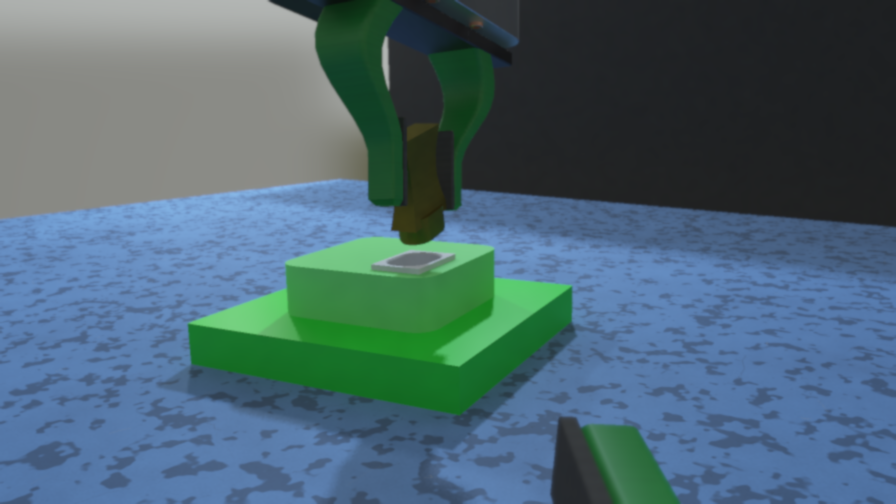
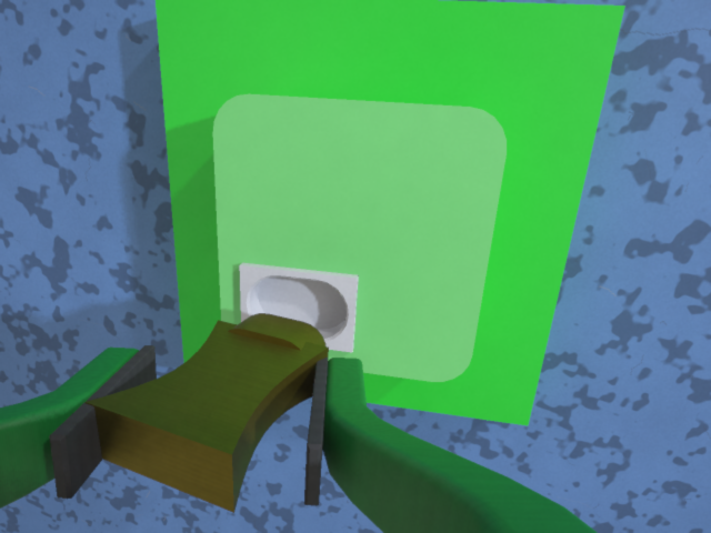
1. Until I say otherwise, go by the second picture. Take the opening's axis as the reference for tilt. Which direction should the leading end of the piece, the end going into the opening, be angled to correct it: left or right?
left

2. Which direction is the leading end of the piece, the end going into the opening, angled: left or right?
right

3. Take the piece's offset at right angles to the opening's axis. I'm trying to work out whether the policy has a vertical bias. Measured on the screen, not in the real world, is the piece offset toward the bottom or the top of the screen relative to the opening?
Bottom

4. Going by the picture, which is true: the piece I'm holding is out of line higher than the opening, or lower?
lower

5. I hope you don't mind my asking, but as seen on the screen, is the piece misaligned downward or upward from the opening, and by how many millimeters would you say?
Downward, 4 mm
